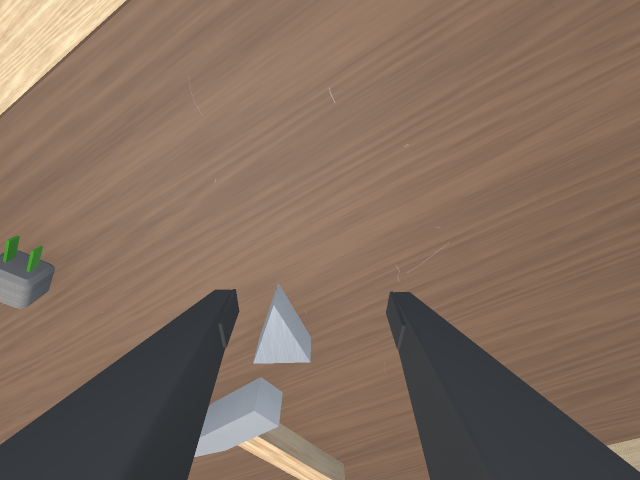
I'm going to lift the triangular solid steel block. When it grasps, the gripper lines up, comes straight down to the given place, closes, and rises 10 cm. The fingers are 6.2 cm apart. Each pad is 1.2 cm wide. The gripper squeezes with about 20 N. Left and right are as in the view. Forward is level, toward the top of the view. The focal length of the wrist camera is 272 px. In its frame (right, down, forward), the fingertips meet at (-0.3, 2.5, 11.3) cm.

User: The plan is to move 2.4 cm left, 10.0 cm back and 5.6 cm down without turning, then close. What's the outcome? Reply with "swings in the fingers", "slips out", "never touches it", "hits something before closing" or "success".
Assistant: success
